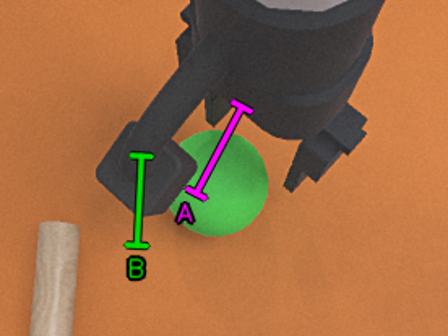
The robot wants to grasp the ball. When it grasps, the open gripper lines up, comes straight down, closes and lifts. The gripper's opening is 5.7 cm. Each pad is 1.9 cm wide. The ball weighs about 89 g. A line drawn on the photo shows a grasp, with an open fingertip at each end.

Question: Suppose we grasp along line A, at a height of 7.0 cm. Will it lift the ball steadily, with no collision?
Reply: No
